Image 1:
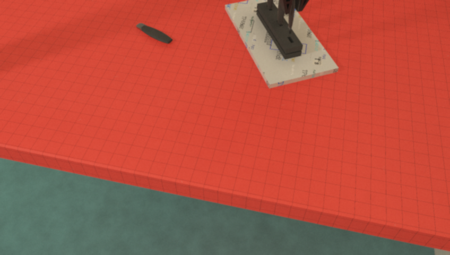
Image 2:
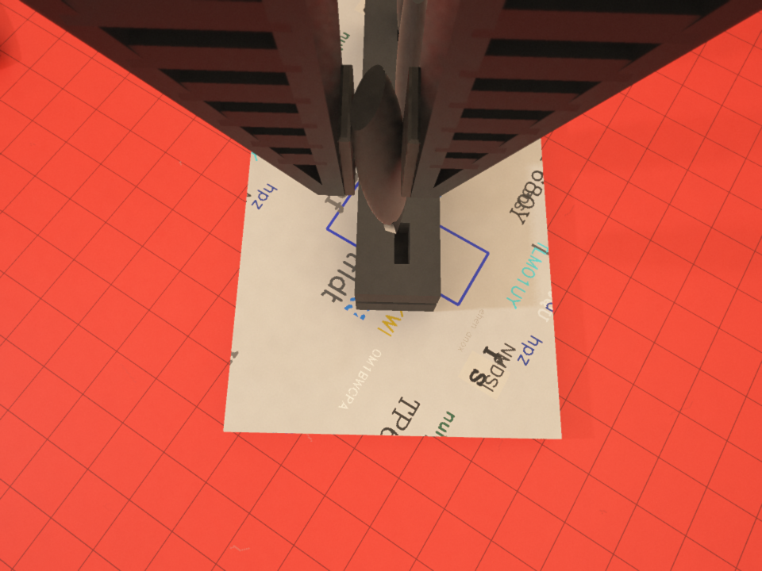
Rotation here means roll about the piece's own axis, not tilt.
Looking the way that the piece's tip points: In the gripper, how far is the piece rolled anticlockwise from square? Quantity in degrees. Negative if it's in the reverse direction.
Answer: -18
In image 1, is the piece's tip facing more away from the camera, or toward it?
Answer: away
